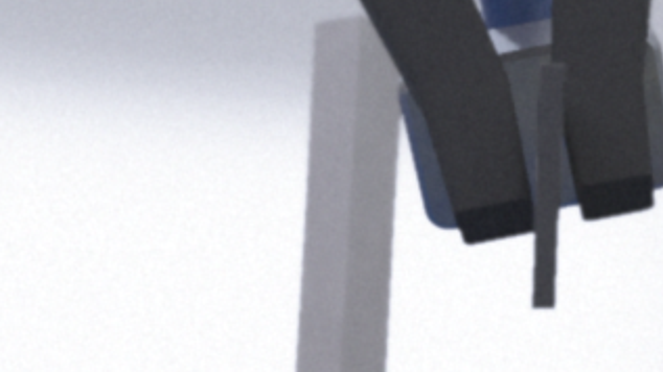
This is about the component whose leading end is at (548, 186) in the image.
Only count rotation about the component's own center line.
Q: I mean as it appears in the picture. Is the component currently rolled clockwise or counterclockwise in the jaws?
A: clockwise

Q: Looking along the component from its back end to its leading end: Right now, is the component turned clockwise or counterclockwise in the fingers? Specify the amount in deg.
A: counterclockwise, 13°

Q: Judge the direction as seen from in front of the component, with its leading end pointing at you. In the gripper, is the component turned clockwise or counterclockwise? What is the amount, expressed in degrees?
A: clockwise, 13°

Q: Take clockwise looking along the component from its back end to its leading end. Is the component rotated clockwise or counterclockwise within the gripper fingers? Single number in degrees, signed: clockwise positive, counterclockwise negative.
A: -13
